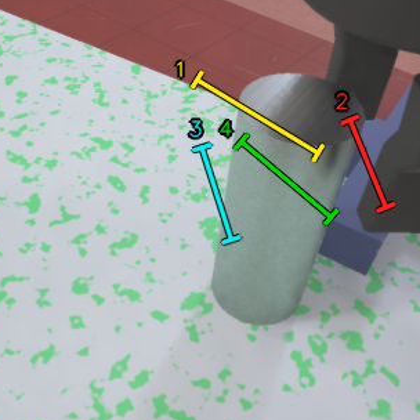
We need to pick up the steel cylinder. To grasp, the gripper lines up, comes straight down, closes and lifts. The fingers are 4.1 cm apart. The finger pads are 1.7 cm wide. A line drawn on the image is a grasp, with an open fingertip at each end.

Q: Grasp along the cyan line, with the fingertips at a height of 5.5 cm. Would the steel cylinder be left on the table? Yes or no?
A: Yes
